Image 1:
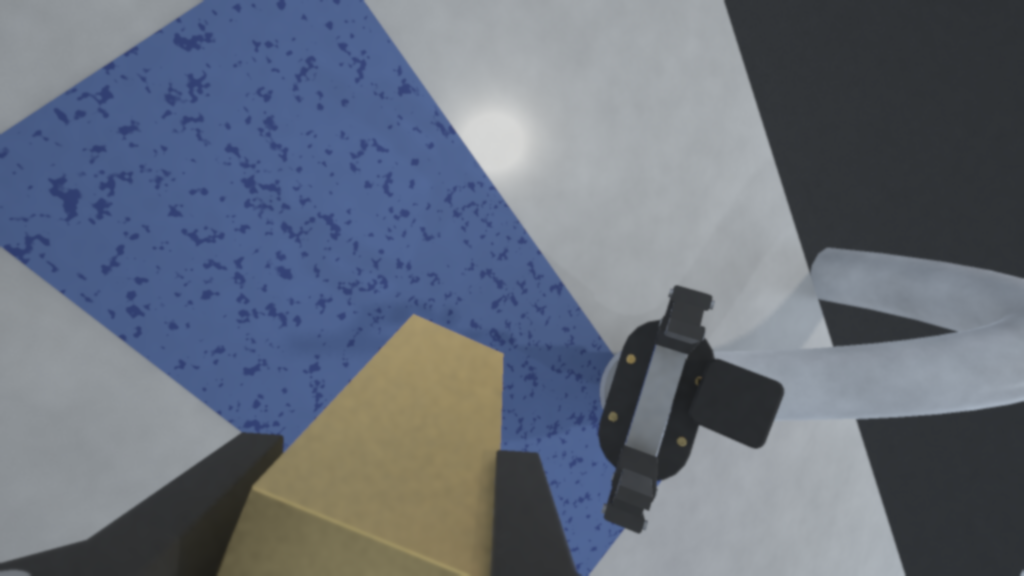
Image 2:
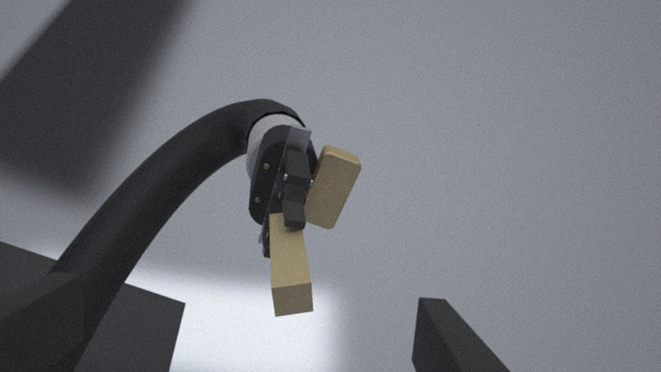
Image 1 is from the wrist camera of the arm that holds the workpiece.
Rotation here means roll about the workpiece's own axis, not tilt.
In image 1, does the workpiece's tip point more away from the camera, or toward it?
away

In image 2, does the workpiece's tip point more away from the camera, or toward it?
toward

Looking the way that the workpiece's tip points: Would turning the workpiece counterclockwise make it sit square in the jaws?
yes
